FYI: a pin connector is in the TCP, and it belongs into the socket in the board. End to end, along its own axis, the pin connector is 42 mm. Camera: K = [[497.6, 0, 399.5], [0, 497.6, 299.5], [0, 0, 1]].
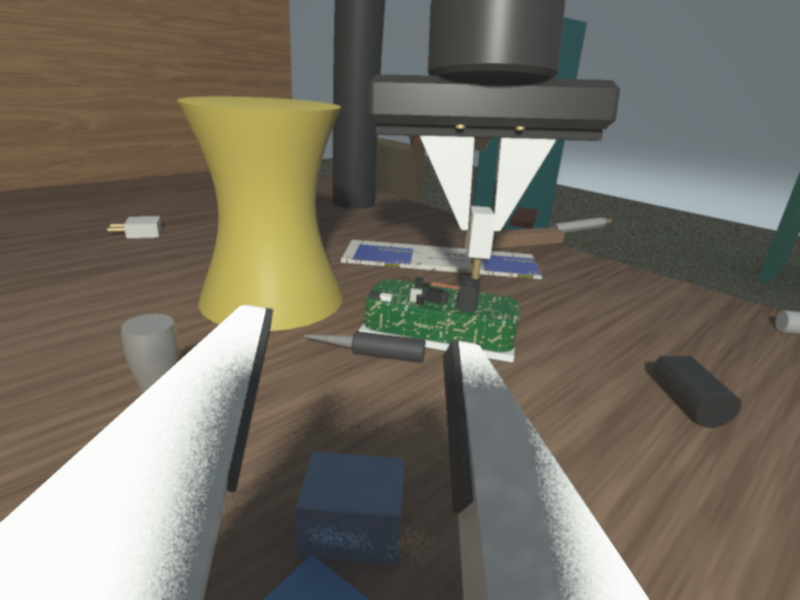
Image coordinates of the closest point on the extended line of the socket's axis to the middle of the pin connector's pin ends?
(470, 281)
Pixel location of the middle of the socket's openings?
(470, 281)
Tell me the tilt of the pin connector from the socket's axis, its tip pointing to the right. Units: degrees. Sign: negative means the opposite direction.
+0.4
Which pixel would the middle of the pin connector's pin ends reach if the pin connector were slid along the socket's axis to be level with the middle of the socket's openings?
(474, 275)
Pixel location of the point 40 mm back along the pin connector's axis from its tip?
(481, 213)
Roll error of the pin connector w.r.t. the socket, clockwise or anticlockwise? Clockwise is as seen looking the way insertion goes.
Anticlockwise
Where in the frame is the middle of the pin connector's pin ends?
(474, 274)
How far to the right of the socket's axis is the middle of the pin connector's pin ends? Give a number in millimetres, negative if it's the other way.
+1.5
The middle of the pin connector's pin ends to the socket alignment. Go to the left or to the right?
Left
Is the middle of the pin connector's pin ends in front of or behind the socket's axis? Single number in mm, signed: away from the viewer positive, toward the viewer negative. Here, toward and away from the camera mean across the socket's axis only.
+14.3
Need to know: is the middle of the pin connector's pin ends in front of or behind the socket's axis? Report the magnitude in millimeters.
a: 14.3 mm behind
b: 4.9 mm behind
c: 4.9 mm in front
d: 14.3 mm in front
a
